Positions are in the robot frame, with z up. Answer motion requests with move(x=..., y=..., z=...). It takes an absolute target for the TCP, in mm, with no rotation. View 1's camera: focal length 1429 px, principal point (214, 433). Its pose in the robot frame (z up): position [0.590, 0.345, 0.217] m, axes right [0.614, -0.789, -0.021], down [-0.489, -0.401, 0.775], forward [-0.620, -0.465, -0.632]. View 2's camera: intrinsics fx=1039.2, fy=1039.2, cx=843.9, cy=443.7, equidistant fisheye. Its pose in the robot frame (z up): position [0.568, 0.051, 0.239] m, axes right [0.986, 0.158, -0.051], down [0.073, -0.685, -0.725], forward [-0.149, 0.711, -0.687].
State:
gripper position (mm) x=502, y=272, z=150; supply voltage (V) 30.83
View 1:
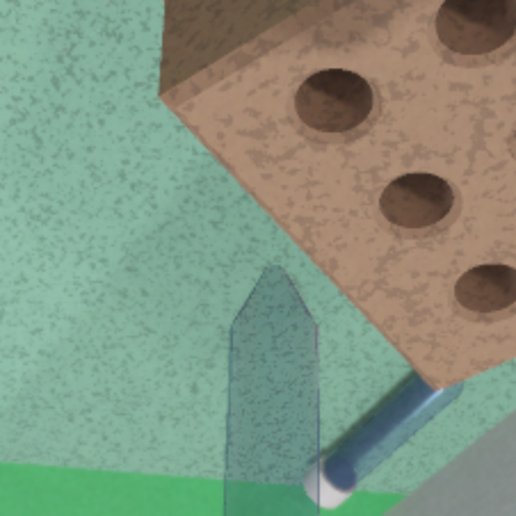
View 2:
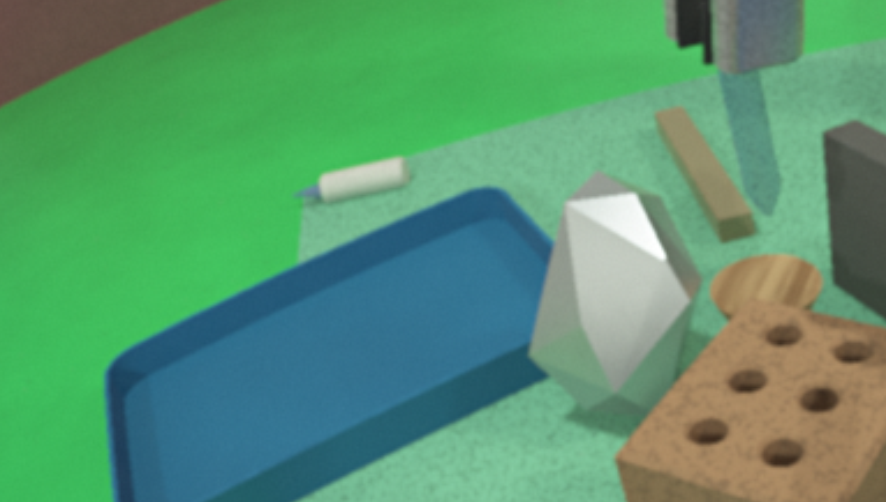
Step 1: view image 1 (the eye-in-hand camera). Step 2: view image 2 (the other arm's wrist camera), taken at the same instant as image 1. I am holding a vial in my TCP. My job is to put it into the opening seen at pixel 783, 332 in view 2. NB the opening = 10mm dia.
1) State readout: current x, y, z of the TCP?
x=502, y=272, z=150
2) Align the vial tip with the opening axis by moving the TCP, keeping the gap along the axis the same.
move(x=505, y=264, z=150)
